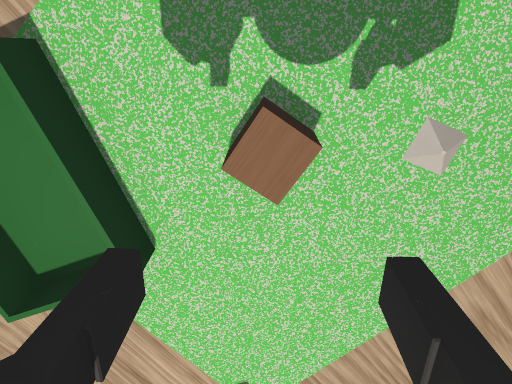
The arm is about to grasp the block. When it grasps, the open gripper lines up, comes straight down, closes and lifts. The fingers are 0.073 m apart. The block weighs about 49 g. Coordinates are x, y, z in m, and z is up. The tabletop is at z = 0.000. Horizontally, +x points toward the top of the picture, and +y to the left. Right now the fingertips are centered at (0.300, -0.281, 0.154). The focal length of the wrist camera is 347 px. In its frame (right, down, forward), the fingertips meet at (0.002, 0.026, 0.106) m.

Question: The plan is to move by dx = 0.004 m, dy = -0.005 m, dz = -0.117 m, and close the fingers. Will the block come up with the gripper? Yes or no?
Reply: Yes

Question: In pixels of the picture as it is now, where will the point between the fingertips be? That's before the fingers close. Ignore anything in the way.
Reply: (273, 153)

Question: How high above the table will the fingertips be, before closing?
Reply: 0.036 m
